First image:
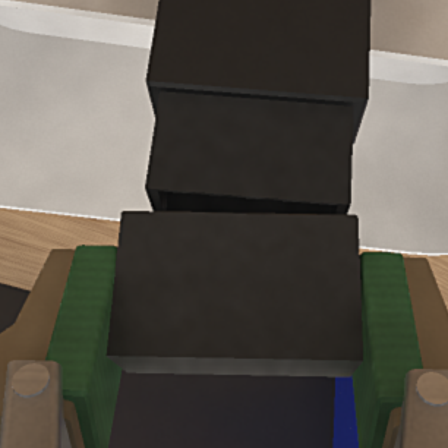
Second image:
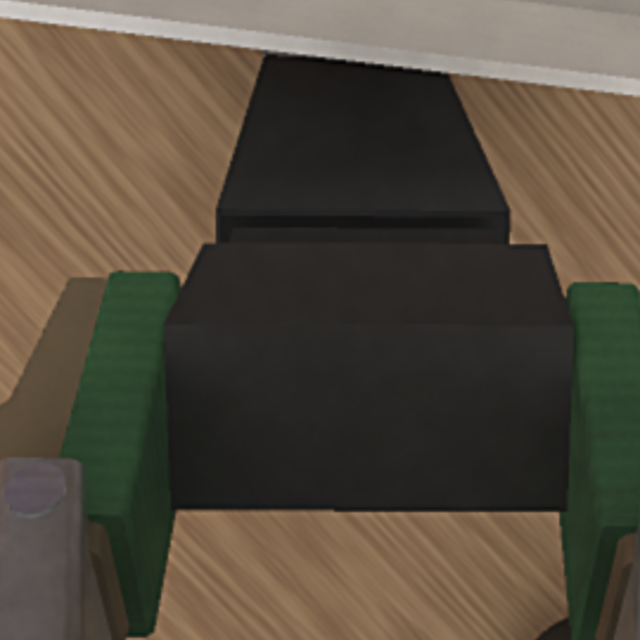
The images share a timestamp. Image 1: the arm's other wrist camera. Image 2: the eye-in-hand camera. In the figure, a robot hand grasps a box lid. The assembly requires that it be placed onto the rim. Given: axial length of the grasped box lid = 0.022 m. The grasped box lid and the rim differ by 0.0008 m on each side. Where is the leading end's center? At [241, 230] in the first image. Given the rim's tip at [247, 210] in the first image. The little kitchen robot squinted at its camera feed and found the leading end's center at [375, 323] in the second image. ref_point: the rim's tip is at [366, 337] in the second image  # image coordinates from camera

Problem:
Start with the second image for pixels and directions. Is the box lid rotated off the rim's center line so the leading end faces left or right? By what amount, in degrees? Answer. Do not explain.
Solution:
Right, 3 degrees
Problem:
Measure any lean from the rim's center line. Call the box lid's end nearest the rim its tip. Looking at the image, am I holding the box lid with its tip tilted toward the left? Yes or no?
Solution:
No
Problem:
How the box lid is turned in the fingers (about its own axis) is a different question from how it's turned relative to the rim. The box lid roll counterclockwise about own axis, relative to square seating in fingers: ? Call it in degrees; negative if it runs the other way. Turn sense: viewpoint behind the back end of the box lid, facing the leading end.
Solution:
1
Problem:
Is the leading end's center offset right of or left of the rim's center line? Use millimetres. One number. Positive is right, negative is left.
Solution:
1.1
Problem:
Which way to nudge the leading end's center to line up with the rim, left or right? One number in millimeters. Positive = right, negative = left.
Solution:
-1.1
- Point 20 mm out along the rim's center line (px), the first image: [236, 336]
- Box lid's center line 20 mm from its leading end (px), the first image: [237, 356]
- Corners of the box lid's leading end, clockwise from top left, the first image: [121, 210], [358, 214], [346, 247], [139, 244]
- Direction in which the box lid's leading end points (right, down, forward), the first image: [0.02, -0.90, 0.43]
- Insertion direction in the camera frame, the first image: [0.08, -0.90, 0.42]
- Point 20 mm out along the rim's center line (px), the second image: [372, 425]
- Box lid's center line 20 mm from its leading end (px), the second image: [369, 411]
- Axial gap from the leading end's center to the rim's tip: 2.5 mm
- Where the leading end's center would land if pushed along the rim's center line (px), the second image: [374, 313]
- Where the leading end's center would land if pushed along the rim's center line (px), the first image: [242, 215]
